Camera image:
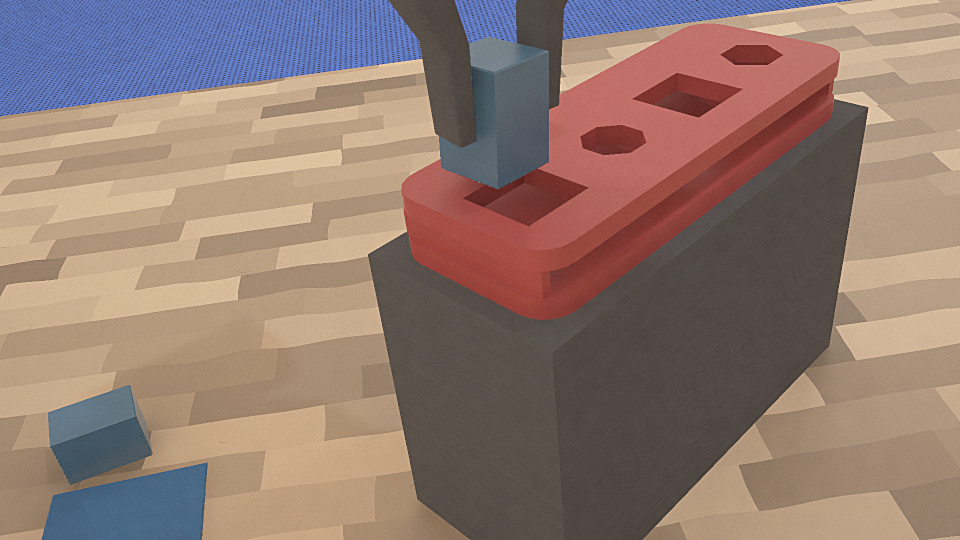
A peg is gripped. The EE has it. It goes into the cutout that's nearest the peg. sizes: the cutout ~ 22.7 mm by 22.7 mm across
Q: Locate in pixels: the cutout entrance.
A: (525, 192)

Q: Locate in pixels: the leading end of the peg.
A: (495, 166)

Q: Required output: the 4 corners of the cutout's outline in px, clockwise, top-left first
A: (462, 198), (522, 163), (589, 187), (528, 226)

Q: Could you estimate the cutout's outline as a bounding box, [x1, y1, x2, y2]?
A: [462, 163, 589, 226]

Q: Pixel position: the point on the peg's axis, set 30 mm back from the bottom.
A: (491, 53)

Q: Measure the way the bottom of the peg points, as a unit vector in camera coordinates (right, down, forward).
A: [0.04, 0.85, 0.52]

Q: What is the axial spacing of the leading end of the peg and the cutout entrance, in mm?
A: 3.3 mm

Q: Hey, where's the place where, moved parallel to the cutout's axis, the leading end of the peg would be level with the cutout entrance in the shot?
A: (496, 177)

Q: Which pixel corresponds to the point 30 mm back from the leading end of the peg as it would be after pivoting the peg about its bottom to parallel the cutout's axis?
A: (484, 56)

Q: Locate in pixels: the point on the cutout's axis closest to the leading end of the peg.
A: (524, 181)

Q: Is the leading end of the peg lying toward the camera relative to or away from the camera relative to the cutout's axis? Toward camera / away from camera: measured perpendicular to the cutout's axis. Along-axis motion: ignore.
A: away

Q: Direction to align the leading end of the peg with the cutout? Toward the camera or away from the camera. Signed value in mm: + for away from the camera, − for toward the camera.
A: -9.5

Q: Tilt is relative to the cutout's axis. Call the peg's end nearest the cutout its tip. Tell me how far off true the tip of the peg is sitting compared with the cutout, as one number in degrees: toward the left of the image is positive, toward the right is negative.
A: 3°

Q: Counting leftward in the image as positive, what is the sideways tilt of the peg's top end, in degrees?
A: -3°

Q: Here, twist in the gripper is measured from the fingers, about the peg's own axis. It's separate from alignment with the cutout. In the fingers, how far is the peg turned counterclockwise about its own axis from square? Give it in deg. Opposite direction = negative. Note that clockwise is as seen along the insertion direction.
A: +9

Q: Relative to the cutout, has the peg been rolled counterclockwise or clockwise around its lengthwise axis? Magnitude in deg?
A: counterclockwise, 2°

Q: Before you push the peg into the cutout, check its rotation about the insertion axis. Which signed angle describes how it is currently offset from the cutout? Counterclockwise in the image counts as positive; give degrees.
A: +2°

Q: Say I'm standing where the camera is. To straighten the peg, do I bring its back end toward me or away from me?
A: Toward
